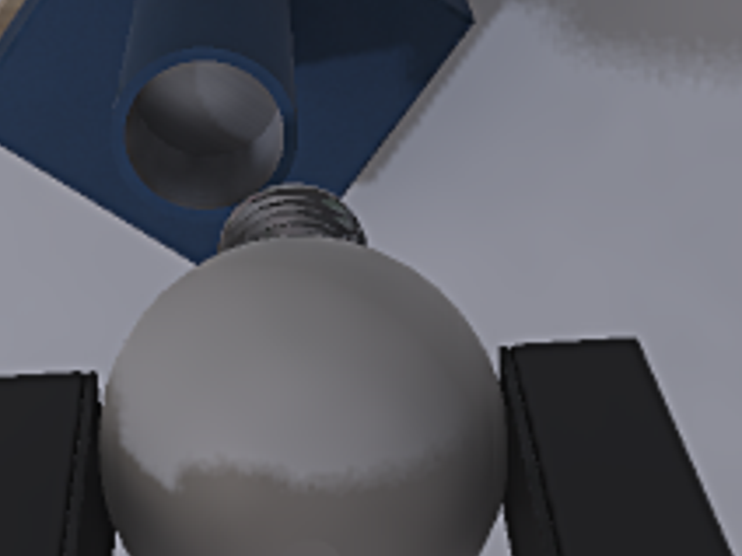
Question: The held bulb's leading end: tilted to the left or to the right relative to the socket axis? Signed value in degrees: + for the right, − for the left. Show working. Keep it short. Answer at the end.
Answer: Leading end at [292, 248]
30 mm back along its center line: [302, 427]
If it were straight, that would be at [300, 416]
The difference has a component of 1.5 px to the right
At about 13.13 px/mm, that's 1.5 / 13.13 = 0.1 mm
Its tail end leans asin(0.1 / 30) = 0° that way
Final answer: 0

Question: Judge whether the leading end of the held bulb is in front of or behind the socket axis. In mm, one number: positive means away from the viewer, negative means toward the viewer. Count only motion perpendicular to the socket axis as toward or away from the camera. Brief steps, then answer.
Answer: Leading end at [292, 248], socket at [204, 136]
Gap along the axis ≈ 11.8 mm
Pushed straight in, it lands at [289, 196]
Its miss has a component of 60.2 px away from the viewer
Scale that way ≈ 9.49 px/mm
Offset = 60.2 / 9.49 = 6.3 mm
Final answer: 6.3

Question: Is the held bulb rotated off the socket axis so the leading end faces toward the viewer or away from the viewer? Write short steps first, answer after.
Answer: Leading end at [292, 248]
30 mm back along its center line: [302, 427]
If it were straight, that would be at [300, 416]
The difference has a component of 10.7 px away from the viewer
At about 11.55 px/mm, that's 10.7 / 11.55 = 0.9 mm
Its tail end leans asin(0.9 / 30) = 2° that way, so its leading end points toward the viewer
Final answer: Toward
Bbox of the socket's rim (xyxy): [124, 61, 283, 209]
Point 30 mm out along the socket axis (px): [195, 272]
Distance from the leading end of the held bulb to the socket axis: 10.5 mm
